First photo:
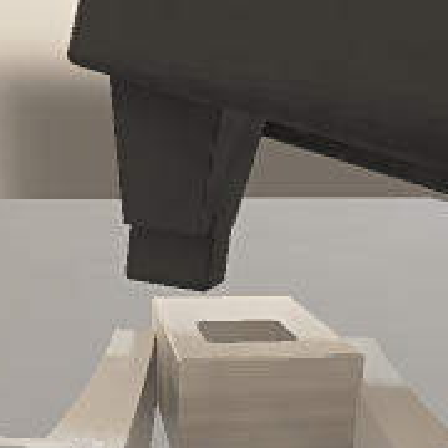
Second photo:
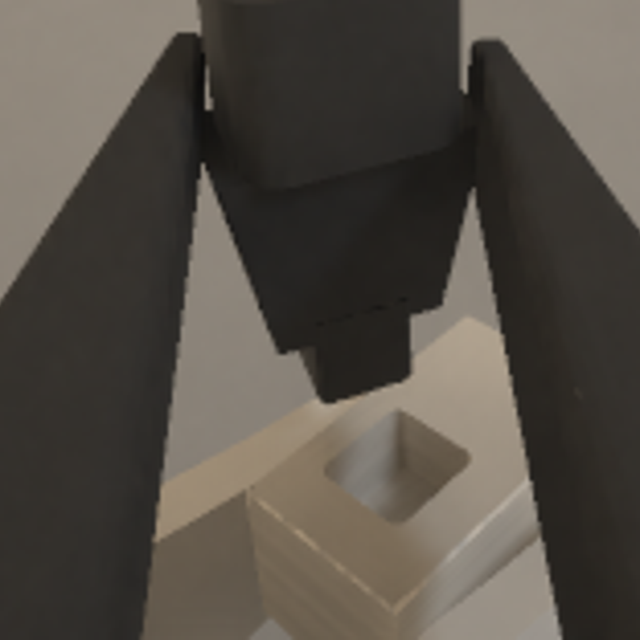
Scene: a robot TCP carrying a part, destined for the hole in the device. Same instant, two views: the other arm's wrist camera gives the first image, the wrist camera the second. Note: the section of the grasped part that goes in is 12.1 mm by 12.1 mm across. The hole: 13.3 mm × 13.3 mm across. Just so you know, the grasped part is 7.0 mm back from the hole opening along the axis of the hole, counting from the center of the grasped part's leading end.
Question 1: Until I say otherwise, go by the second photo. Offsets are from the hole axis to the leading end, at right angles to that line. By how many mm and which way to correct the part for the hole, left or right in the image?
3.5 mm right
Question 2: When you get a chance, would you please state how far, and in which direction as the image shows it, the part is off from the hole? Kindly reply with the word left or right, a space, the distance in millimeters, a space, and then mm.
left 3.5 mm
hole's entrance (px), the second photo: [397, 463]
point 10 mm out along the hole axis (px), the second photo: [385, 385]
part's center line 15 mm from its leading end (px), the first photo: [188, 176]
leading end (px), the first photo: [176, 280]
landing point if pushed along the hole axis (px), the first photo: [176, 327]
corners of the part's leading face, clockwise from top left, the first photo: [125, 278], [151, 269], [223, 282], [204, 292]
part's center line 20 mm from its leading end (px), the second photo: [341, 217]
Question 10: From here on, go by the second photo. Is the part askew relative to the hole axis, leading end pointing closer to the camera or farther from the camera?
farther
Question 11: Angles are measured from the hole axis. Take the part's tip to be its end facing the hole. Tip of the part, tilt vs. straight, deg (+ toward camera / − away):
-5.2°
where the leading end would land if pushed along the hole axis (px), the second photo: [360, 411]
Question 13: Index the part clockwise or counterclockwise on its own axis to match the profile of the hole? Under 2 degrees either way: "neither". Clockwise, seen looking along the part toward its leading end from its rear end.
counterclockwise
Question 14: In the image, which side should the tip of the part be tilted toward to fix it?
Right
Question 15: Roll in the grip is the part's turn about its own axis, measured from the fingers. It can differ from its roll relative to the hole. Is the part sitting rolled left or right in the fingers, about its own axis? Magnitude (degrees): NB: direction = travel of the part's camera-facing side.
17.6 degrees right
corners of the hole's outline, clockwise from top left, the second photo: [318, 470], [396, 406], [476, 457], [397, 529]
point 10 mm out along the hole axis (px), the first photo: [246, 263]
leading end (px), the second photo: [352, 359]
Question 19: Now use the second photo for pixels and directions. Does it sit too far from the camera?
Yes.
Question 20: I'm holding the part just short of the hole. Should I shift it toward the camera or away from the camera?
I should shift it toward the camera.
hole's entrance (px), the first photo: [244, 330]
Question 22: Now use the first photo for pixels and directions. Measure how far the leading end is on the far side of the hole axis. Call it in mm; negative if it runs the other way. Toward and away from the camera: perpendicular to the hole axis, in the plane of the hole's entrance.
1.6
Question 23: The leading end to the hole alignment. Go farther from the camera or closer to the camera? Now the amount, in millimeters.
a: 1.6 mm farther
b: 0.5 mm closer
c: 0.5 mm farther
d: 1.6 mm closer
d
